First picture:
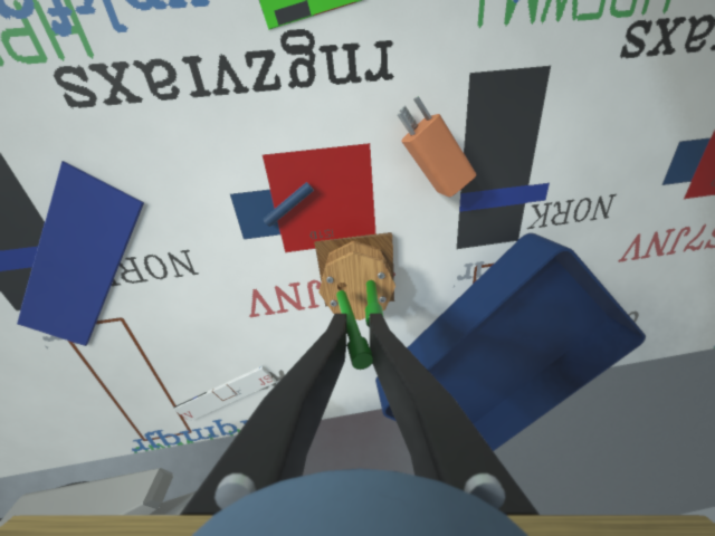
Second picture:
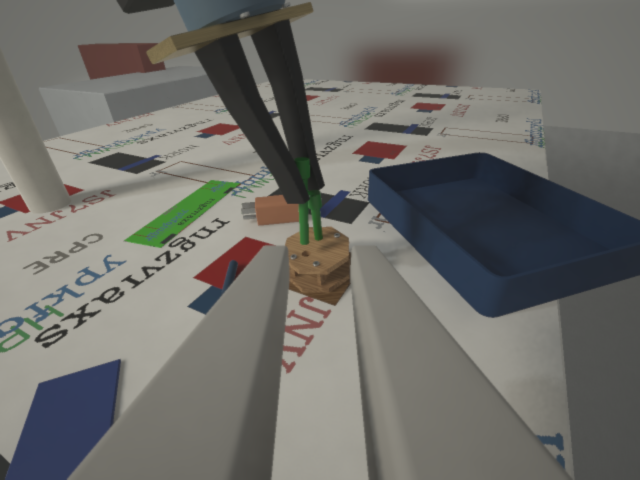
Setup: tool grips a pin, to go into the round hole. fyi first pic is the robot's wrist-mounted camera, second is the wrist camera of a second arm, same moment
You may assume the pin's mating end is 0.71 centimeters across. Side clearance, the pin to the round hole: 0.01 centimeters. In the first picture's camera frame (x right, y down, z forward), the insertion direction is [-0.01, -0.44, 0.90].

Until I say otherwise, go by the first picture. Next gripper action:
Swing the pin's rear end 11.3° left and 3.6° to the far side, pivoting on its tip. Then slide it straight in.
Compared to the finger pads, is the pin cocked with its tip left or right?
left
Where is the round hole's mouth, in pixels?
(342, 286)
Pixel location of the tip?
(341, 294)
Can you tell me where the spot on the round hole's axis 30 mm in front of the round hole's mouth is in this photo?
(340, 310)
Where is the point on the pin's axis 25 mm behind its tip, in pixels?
(347, 314)
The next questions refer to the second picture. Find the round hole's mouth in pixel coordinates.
(306, 253)
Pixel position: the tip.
(304, 242)
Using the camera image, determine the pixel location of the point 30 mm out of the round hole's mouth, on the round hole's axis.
(301, 223)
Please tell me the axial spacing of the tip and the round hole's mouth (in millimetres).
11.2 mm
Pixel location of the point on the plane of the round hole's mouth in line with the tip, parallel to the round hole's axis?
(306, 253)
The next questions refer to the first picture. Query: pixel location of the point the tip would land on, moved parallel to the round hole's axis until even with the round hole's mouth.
(342, 286)
